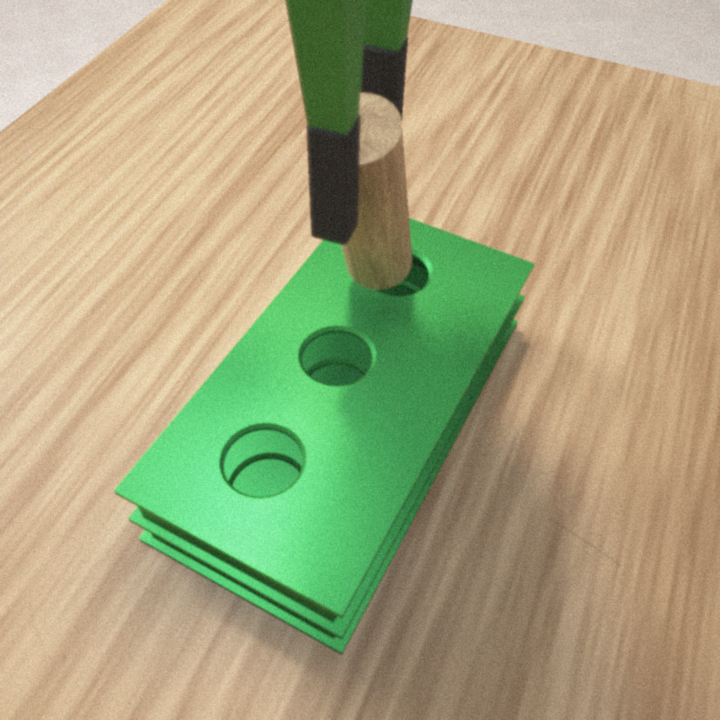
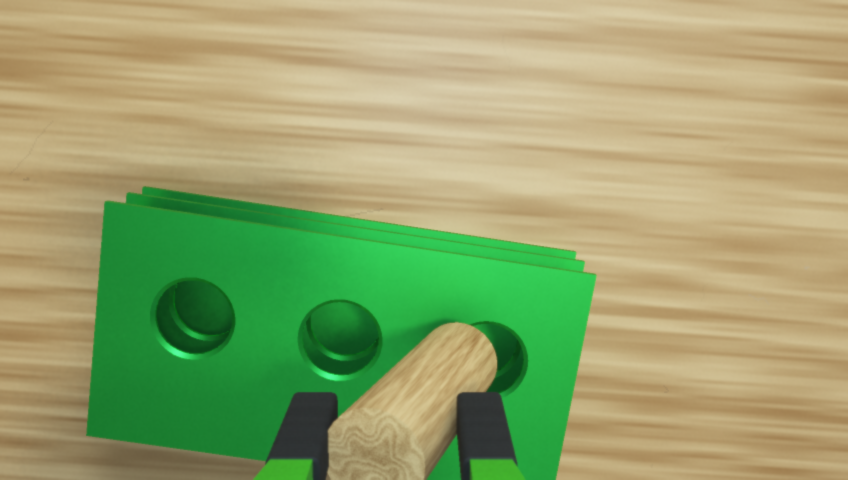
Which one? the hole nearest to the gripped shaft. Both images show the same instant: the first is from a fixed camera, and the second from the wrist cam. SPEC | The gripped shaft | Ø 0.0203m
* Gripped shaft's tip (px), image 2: (458, 360)
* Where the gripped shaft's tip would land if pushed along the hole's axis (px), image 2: (456, 347)
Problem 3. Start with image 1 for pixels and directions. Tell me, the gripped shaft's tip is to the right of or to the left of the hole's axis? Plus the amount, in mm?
Left, 6 mm
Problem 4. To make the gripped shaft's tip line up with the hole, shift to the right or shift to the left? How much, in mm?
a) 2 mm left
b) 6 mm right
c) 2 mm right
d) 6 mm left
b
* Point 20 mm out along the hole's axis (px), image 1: (401, 223)
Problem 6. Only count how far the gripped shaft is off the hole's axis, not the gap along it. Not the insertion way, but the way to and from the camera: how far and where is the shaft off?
7 mm too close to the camera
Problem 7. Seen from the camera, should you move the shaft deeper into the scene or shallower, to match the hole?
Deeper
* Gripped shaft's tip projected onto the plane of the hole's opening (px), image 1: (377, 283)
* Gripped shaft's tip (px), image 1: (379, 260)
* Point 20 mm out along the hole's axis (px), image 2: (492, 389)
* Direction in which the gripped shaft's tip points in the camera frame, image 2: [0.30, -0.16, 0.94]
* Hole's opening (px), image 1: (397, 270)
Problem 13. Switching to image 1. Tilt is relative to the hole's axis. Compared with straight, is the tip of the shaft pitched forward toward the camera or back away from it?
The tip is pitched back away from the camera.
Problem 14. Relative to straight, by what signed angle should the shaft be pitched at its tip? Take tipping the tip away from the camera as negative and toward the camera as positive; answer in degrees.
+16.6°
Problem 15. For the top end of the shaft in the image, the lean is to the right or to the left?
left
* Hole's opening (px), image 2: (485, 361)
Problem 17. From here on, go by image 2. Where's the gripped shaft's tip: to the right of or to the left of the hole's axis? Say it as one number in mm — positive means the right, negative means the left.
-7
